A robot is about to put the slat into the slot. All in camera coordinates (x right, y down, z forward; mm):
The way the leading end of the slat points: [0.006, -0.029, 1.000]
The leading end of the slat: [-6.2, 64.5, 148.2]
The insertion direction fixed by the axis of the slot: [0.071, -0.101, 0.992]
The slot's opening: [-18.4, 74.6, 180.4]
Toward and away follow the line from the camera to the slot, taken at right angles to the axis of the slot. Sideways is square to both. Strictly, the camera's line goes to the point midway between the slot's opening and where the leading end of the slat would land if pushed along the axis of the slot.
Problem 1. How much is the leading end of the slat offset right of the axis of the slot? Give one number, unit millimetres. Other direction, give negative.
10
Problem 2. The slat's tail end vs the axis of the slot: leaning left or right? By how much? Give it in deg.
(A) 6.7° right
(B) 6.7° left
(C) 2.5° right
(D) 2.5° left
C
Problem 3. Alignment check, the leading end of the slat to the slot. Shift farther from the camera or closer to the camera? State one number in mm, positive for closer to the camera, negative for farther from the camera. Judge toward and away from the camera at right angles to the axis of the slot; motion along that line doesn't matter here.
-17
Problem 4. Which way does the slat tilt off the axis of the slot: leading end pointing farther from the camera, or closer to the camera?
farther
